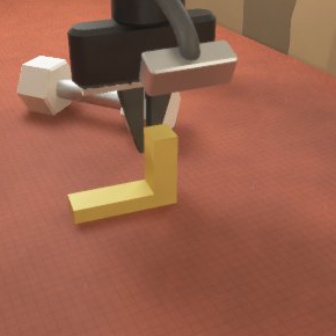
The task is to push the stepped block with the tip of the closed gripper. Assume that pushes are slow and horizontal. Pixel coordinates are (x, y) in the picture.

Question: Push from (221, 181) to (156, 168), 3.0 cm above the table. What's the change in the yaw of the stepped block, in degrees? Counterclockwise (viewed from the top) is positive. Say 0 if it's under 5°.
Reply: 24
